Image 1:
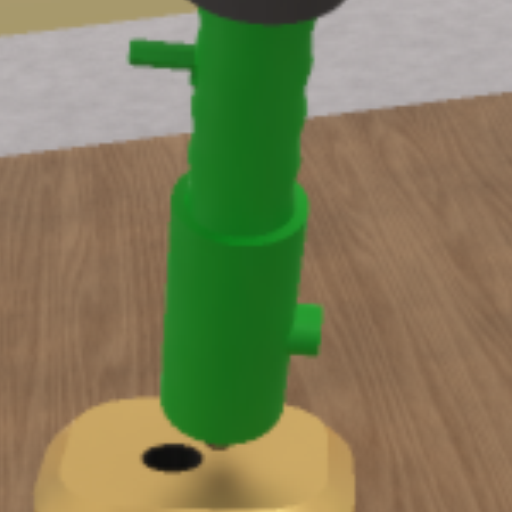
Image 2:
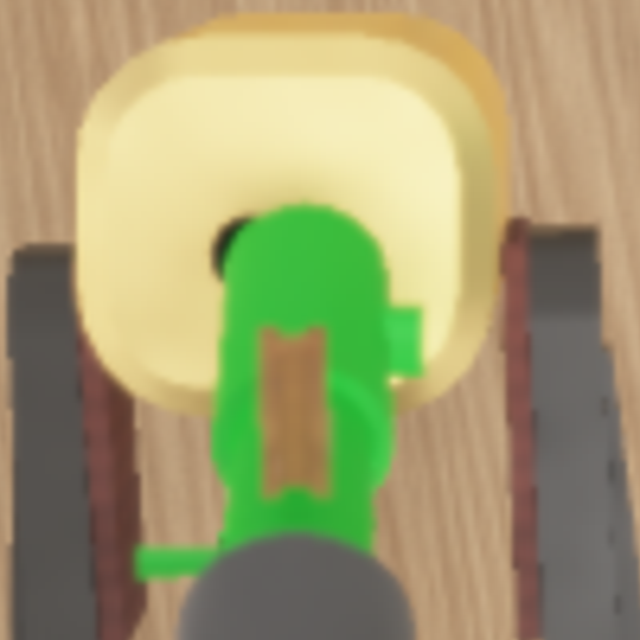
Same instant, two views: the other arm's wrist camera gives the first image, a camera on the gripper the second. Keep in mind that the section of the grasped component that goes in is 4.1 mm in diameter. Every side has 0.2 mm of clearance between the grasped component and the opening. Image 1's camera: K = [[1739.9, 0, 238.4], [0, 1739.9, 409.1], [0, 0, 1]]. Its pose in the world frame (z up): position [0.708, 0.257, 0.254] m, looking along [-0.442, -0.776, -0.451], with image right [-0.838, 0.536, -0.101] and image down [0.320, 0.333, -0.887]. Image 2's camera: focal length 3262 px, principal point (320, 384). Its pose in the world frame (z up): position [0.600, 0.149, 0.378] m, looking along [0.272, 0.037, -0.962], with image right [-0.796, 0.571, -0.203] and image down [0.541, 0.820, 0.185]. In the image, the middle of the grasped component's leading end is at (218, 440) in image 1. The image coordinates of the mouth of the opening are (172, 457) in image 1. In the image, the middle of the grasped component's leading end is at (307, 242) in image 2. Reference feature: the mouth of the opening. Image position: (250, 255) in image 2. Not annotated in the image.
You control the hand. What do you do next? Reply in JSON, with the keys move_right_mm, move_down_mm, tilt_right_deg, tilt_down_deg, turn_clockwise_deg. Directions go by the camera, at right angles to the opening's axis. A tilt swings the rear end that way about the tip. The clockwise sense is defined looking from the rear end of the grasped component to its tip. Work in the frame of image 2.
{"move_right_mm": -3.6, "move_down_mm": 1.0, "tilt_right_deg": -4, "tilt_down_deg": -19, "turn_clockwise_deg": 0}
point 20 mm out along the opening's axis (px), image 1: (171, 221)
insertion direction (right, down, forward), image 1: [-0.01, 0.90, 0.44]
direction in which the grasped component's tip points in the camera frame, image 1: [-0.07, 0.70, 0.71]
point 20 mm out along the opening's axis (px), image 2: (209, 302)
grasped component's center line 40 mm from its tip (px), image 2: (297, 603)
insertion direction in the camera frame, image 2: [0.09, -0.17, 0.98]
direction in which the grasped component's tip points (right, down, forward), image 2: [0.01, -0.48, 0.88]
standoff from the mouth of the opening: 1.2 mm
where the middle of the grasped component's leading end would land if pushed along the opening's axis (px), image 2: (309, 240)
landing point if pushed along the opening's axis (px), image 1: (218, 453)

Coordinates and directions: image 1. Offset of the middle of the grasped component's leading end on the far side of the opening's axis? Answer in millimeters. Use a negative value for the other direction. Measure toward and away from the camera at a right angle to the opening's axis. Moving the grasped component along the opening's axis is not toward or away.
+0.7

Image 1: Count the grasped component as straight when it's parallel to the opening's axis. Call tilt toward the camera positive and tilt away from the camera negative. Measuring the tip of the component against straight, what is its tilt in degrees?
-19°
